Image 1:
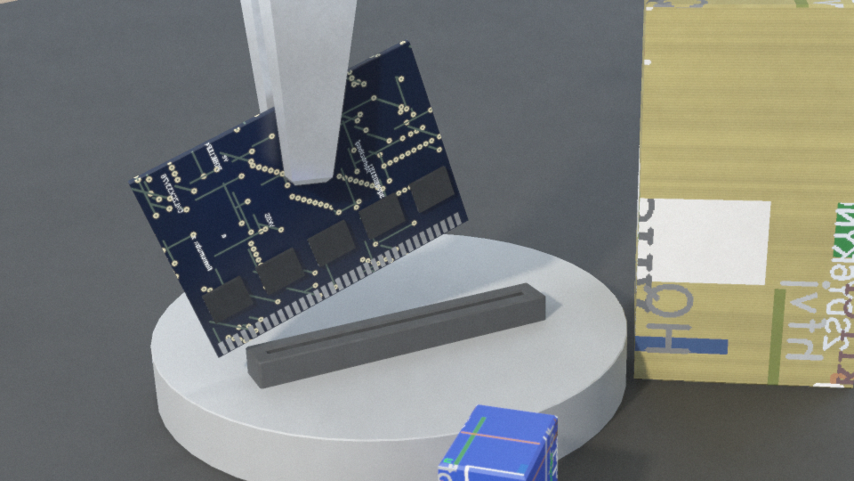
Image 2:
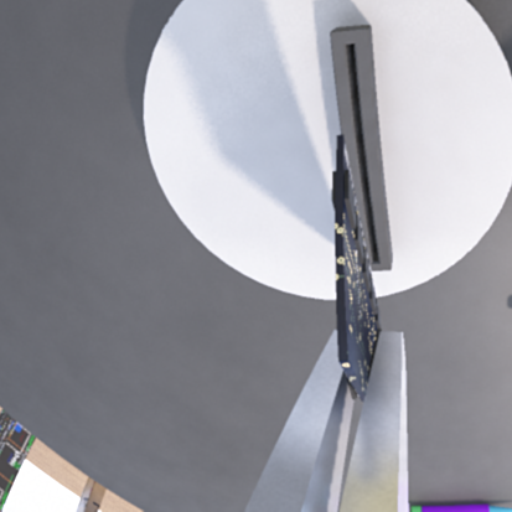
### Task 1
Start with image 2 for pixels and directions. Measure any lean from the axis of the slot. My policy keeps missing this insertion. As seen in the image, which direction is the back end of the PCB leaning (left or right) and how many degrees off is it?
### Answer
Right, 13 degrees
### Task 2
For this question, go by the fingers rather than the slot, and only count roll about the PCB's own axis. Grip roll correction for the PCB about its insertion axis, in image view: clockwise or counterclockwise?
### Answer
counterclockwise
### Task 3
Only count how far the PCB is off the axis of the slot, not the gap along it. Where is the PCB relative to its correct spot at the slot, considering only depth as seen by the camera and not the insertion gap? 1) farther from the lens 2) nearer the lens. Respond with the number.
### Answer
1
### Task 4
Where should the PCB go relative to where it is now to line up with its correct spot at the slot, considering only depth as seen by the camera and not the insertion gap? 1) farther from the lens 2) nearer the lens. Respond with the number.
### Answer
2
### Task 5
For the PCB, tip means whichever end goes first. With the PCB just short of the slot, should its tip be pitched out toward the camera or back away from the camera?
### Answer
Back away from the camera
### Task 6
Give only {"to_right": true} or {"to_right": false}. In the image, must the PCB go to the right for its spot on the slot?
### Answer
{"to_right": false}
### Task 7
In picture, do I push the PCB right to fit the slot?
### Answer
No
